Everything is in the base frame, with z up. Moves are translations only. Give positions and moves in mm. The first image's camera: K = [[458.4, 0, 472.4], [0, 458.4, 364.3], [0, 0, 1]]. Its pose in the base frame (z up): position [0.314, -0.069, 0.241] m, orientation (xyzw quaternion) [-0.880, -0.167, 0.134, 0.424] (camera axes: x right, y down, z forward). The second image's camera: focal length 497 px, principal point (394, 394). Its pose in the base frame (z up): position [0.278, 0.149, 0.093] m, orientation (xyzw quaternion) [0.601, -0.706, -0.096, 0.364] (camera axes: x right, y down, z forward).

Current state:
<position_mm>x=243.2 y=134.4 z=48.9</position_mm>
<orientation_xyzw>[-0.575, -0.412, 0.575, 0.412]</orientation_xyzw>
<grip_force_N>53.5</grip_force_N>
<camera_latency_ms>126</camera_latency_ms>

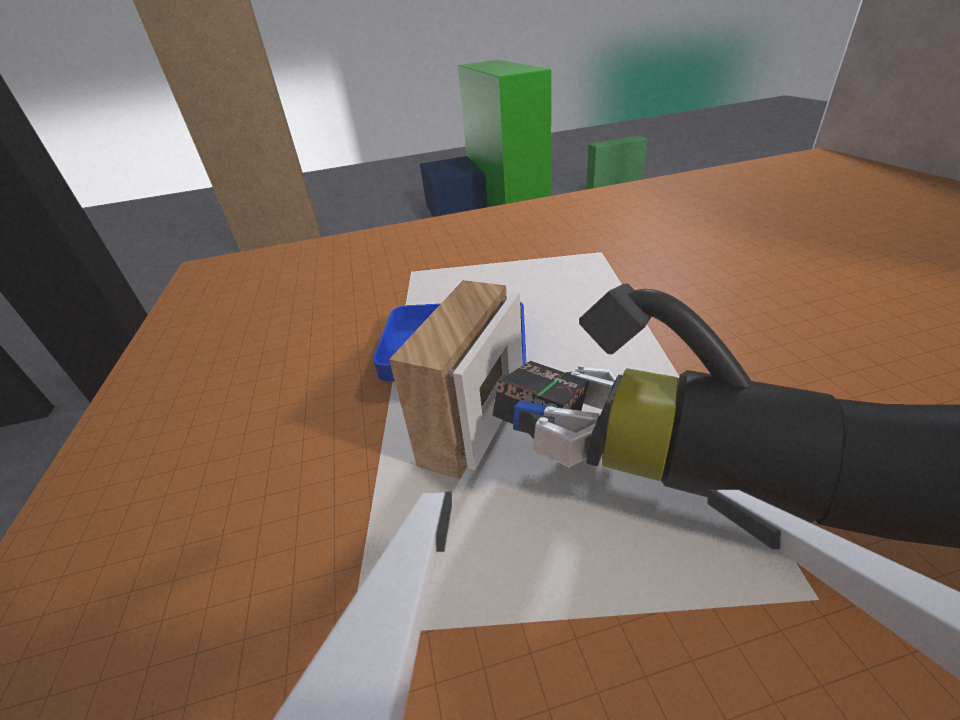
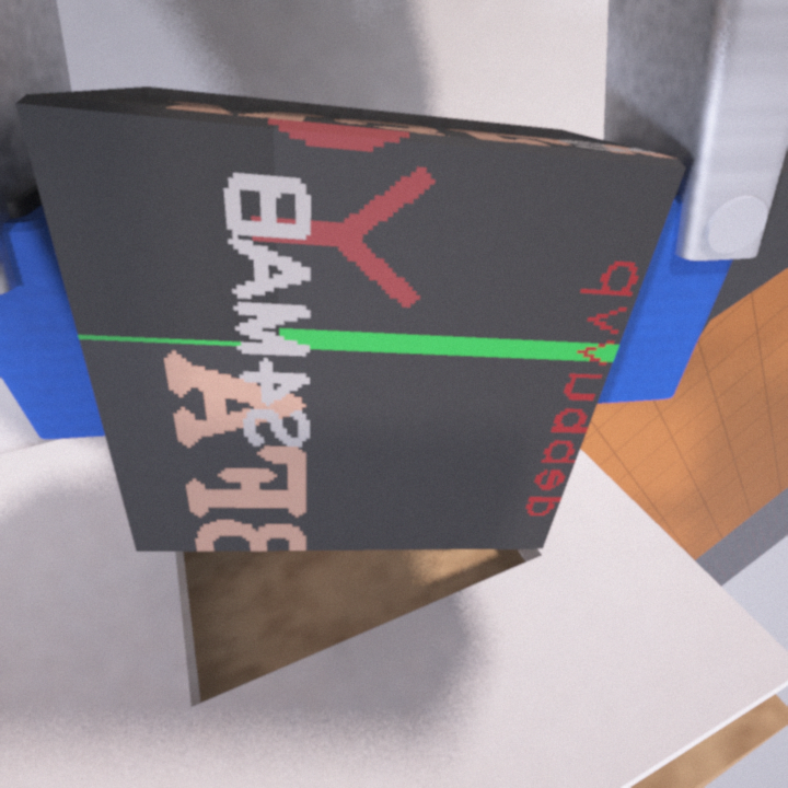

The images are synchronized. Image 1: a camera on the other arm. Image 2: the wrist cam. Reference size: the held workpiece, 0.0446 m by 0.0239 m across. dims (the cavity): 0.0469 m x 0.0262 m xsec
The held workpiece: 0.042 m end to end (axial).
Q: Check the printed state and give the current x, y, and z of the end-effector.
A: x=243.2 y=134.4 z=48.9
